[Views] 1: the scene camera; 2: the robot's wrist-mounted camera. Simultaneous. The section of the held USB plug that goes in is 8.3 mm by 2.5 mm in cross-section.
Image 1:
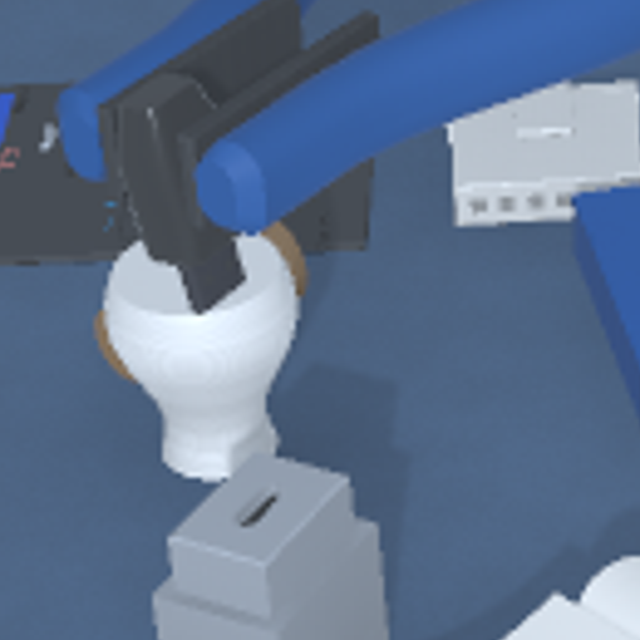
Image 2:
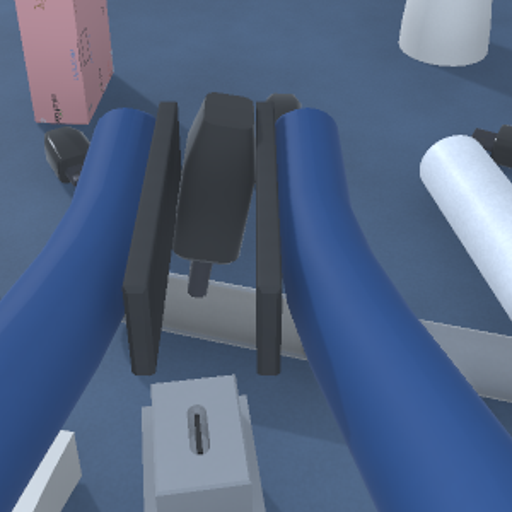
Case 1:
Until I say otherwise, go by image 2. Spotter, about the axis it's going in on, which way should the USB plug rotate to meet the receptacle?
Counterclockwise

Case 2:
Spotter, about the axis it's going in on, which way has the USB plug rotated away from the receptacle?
Clockwise

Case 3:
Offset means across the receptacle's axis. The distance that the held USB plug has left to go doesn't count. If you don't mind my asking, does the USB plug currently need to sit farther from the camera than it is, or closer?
closer

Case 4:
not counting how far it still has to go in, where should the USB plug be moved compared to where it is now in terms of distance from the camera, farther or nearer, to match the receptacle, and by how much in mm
nearer, 0.9 mm

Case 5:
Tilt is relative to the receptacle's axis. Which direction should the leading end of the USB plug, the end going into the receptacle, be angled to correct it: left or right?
right

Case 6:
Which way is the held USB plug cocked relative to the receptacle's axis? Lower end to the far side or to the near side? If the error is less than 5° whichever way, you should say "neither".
neither
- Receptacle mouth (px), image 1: x=259, y=504
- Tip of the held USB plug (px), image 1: x=219, y=296
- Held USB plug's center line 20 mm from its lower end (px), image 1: x=169, y=134
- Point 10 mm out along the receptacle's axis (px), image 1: x=250, y=434
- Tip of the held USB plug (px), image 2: x=198, y=277
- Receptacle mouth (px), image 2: x=198, y=429
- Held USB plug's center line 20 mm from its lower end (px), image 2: x=222, y=147
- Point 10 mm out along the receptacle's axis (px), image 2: x=195, y=383
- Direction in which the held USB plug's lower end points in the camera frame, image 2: [-0.18, 0.86, 0.48]
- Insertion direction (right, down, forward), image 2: [0.00, 0.85, 0.52]
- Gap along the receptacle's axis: 29.0 mm
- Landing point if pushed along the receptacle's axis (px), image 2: x=205, y=423
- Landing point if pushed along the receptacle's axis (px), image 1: x=246, y=506

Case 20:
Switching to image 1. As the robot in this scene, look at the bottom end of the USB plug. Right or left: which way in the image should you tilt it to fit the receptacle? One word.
left

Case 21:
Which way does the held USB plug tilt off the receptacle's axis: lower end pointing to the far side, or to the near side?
Near side

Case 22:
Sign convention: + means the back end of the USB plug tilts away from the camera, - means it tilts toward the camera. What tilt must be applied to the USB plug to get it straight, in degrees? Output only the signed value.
-5

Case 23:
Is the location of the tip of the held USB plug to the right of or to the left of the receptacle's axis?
Left

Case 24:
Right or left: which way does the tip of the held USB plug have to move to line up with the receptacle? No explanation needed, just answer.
Right
